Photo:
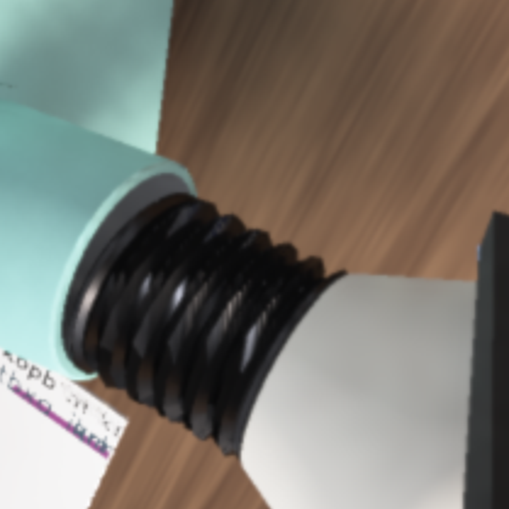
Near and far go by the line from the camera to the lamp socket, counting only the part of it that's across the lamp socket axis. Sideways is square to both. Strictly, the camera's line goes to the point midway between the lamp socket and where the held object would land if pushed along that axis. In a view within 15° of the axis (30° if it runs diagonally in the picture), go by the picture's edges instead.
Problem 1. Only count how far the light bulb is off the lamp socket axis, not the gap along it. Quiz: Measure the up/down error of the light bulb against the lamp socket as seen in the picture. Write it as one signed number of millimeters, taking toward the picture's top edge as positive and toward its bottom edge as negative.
-0.7 mm

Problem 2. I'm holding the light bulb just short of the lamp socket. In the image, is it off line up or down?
down

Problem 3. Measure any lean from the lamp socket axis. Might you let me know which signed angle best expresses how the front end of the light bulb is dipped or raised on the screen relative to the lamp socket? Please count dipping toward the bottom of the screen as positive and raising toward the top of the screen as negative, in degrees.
-6°

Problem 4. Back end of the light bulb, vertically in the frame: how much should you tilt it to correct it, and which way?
6°, up

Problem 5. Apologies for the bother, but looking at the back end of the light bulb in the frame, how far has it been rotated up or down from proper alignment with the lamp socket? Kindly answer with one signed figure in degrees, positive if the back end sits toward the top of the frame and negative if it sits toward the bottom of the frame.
-6°
